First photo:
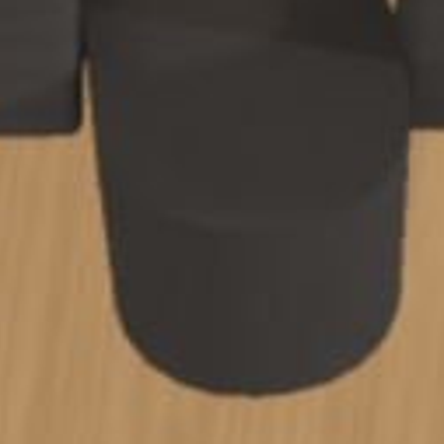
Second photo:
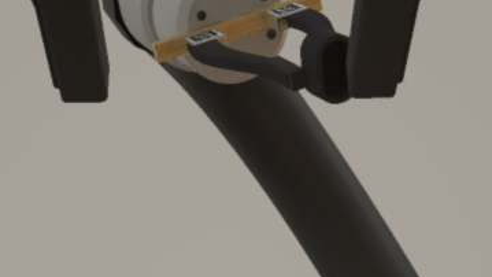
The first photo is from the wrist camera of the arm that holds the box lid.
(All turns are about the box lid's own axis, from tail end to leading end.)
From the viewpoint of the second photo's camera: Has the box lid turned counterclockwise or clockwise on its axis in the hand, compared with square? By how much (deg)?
7° clockwise

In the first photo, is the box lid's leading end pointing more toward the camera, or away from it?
away

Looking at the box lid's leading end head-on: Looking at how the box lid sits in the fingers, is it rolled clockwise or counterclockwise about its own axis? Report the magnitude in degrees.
7° clockwise

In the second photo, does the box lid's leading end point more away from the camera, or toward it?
toward
